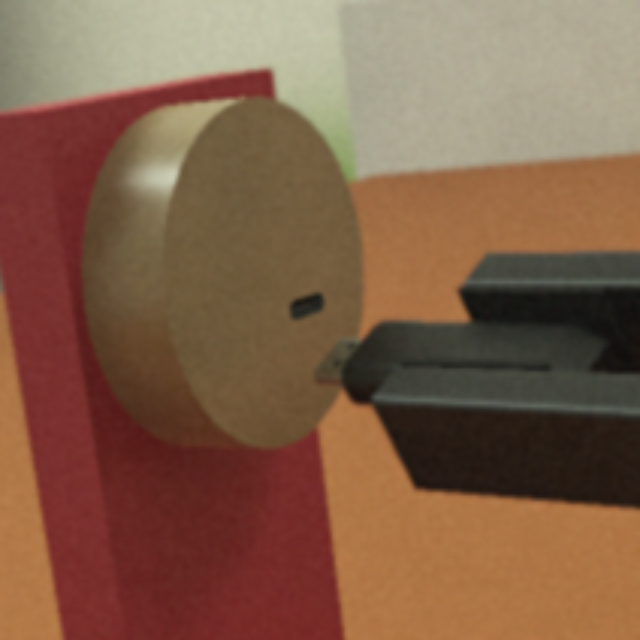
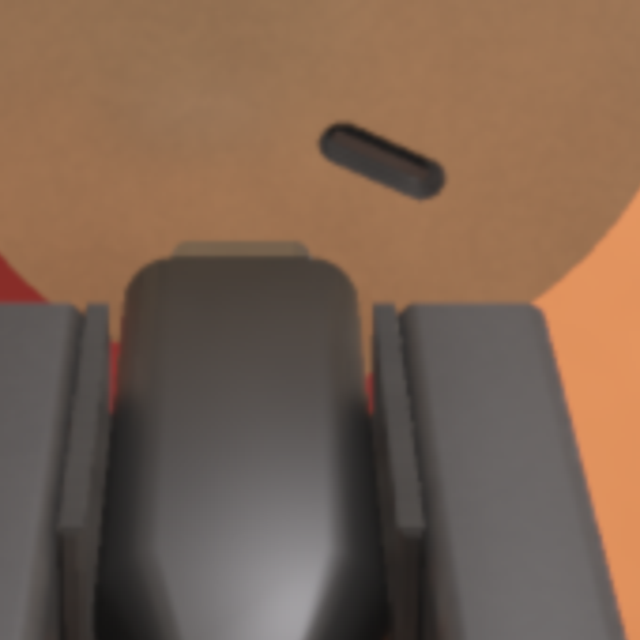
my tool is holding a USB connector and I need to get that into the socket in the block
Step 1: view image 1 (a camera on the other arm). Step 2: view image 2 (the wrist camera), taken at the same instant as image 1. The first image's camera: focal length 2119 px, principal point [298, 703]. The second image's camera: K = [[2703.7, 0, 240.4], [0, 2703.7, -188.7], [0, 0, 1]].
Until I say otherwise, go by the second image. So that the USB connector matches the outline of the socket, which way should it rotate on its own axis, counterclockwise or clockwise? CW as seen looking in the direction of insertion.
clockwise

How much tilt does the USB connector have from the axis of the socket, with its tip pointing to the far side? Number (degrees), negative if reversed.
+5

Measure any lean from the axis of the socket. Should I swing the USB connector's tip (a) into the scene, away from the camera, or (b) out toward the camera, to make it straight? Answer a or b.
b

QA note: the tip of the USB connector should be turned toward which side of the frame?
Left

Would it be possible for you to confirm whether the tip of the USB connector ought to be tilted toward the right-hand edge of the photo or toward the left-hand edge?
It ought to be tilted toward the left-hand edge.

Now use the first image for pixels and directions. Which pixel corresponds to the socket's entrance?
[307, 306]

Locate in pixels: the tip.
[329, 361]

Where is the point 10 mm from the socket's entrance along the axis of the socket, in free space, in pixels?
[366, 304]

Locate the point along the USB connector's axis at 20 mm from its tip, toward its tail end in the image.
[444, 365]

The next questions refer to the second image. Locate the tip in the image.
[240, 258]

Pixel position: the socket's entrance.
[382, 161]

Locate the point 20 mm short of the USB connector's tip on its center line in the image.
[240, 419]

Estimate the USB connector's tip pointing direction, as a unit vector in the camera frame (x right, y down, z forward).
[0.00, -0.25, 0.97]

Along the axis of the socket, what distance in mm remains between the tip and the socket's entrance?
8.0 mm

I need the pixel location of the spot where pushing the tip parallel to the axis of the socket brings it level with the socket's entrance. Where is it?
[225, 198]

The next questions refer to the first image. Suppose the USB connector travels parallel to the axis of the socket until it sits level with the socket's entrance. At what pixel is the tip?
[282, 361]

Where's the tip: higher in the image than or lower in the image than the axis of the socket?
lower

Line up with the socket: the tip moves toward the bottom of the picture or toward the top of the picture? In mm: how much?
7.6 mm up
